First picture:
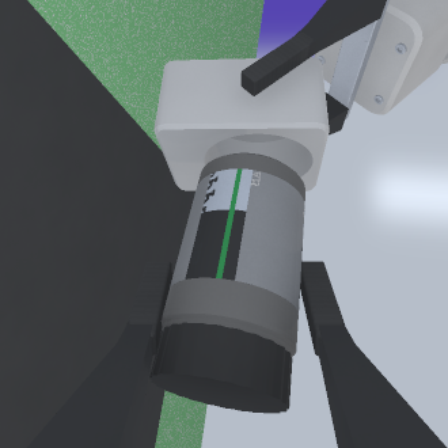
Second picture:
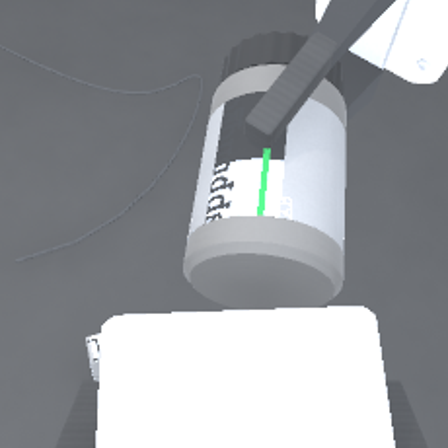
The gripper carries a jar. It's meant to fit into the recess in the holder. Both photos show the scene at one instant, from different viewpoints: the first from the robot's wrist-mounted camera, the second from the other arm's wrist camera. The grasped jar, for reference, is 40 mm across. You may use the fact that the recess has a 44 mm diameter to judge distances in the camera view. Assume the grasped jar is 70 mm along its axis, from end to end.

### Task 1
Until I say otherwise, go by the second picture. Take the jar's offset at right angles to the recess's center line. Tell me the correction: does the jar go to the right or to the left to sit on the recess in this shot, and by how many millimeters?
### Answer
To the left, 6 millimeters

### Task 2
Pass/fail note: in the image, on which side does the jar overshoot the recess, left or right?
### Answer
Right

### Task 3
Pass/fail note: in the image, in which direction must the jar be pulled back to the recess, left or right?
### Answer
Left

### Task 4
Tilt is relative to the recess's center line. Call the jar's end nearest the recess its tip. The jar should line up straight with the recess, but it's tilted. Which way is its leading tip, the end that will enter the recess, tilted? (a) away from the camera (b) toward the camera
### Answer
b

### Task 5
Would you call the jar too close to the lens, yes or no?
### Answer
No

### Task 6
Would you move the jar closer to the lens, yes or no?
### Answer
Yes

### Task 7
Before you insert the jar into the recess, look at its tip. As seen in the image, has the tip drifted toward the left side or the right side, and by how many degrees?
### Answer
The left side, 9 degrees

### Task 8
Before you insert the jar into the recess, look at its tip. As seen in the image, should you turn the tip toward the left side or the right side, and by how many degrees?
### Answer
The right side, 9 degrees

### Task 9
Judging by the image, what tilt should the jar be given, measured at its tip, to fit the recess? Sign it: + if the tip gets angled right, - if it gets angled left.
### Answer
9°
